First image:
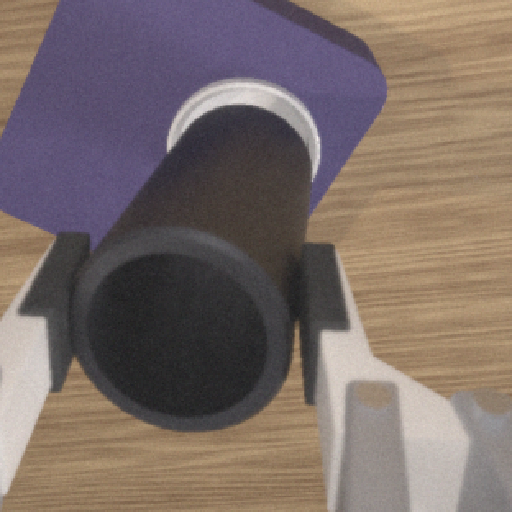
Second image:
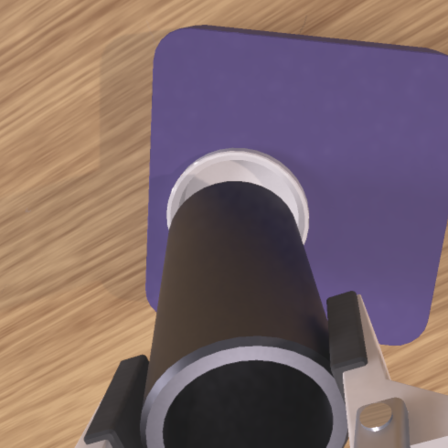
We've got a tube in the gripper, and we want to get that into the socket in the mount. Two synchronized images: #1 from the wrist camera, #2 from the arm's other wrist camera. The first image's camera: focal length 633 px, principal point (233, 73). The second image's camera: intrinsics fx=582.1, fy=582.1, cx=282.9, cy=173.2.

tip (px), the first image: (242, 171)
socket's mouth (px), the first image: (243, 154)
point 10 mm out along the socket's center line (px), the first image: (242, 171)
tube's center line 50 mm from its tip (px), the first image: (203, 266)
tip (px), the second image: (234, 241)
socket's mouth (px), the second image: (237, 220)
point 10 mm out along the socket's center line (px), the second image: (233, 232)
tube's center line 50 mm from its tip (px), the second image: (242, 350)
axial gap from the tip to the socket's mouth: 12.9 mm
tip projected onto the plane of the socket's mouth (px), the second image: (239, 225)
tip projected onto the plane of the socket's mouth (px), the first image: (243, 149)
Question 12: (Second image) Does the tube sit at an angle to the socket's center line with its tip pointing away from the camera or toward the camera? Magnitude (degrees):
toward, 1°
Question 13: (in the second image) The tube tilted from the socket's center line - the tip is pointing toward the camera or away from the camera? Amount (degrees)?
toward, 1°
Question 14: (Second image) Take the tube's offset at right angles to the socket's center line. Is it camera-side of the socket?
No.
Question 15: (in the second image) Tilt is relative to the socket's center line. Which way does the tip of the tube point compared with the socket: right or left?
Left
